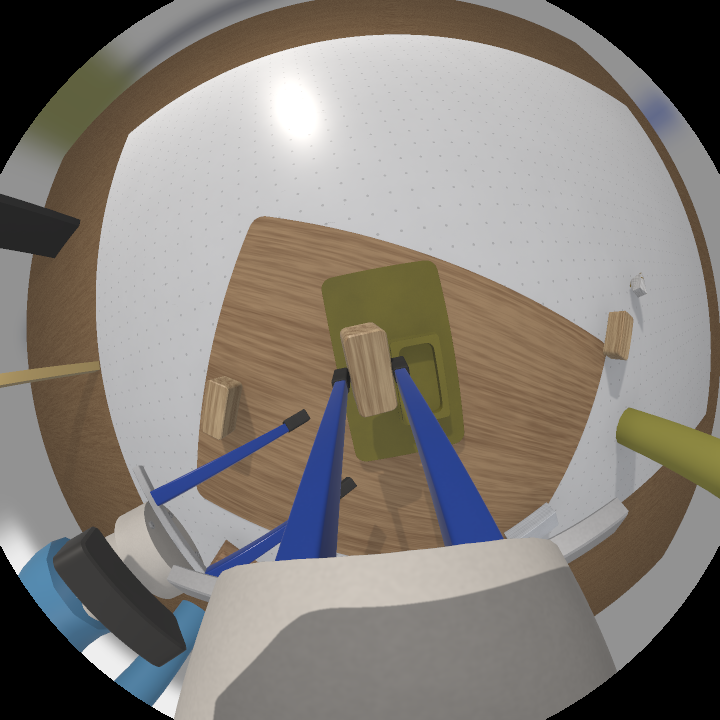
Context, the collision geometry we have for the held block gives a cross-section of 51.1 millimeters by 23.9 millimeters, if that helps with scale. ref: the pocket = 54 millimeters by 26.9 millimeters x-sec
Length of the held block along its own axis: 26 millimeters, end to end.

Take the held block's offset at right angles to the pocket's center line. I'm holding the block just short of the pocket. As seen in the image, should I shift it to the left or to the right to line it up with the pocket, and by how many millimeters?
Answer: To the right, 41.7 mm
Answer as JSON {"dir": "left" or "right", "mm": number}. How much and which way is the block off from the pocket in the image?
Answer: {"dir": "left", "mm": 41.7}
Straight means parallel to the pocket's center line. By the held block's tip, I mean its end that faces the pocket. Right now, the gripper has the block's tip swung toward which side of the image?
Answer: Left
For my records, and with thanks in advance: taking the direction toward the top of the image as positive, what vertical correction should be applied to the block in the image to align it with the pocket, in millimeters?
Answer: -15.1 mm
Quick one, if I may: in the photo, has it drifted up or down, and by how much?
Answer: Up, 15.1 mm
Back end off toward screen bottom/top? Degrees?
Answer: Toward screen bottom, 13°
